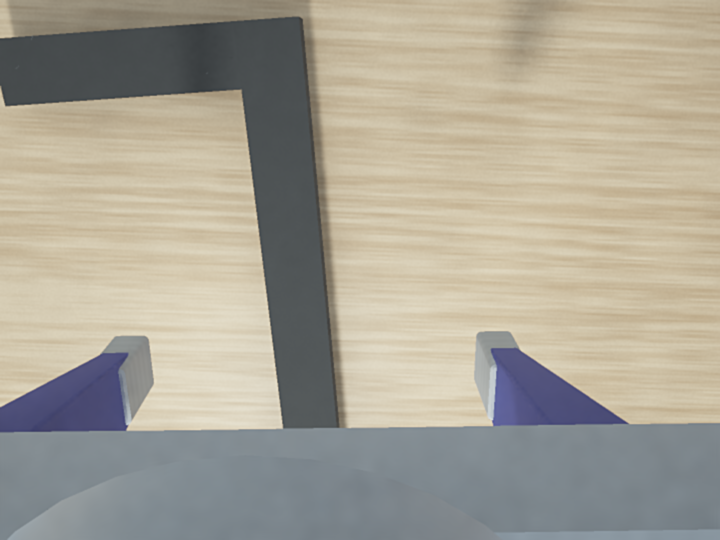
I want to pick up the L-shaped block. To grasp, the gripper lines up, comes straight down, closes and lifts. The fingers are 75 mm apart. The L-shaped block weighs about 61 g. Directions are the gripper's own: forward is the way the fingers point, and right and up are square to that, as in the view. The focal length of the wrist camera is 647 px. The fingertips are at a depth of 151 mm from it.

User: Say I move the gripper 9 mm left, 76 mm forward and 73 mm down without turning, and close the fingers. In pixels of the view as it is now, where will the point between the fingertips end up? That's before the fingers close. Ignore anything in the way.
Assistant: (306, 443)

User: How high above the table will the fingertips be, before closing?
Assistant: 4 mm

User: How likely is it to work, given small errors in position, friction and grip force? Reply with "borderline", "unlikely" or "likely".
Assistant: likely

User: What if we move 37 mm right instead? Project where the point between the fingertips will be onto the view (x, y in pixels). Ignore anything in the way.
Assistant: (473, 356)

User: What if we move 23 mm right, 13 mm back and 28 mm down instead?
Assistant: (414, 492)
